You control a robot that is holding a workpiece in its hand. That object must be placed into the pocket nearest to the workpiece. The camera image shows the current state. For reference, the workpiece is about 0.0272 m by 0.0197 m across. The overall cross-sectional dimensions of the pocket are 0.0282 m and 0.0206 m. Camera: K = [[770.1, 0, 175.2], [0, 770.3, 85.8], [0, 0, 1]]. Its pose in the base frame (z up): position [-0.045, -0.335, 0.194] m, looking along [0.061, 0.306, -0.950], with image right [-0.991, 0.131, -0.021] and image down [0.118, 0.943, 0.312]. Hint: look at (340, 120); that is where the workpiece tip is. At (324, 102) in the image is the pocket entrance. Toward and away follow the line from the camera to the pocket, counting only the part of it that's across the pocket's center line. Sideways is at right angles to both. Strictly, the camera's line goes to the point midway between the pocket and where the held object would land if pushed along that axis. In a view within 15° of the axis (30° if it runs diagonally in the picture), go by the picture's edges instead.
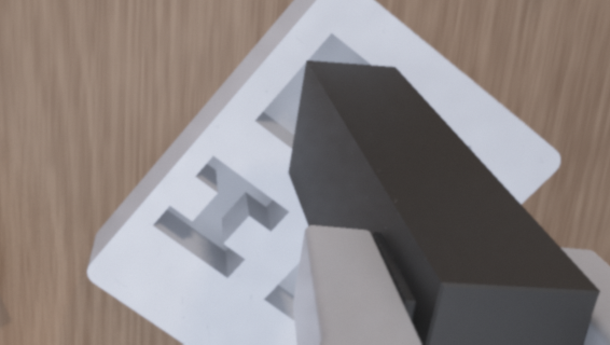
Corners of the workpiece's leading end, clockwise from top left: (305, 59), (394, 66), (372, 177), (287, 172)
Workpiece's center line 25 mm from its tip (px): (371, 172)
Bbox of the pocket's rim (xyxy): [254, 32, 396, 169]
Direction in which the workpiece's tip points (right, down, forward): [-0.04, -0.36, 0.93]
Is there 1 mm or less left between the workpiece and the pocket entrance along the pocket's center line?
No
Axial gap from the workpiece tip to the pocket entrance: 15.3 mm
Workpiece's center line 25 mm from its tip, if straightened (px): (363, 166)
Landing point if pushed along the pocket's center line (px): (328, 98)
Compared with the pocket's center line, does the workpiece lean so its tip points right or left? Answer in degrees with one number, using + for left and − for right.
2
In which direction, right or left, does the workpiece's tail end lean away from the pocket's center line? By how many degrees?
2° right
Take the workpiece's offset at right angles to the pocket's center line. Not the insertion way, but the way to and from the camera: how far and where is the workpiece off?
0.7 mm too close to the camera
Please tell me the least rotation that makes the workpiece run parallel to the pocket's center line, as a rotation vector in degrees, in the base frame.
[3, 3, 0]
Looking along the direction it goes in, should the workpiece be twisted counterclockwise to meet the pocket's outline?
No.
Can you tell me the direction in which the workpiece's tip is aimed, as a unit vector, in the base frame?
[0.05, -0.06, -1.00]
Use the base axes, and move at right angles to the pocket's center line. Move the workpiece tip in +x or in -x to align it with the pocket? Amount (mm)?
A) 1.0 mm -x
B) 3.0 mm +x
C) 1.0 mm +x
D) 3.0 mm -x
C
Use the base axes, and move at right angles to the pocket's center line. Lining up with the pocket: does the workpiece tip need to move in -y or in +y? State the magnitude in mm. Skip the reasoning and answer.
1.1 mm +y
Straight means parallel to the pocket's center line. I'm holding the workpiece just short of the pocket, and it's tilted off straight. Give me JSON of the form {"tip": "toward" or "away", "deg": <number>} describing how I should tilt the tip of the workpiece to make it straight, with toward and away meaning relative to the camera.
{"tip": "away", "deg": 4}
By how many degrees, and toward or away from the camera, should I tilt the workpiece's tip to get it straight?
4 degrees, away from the camera.
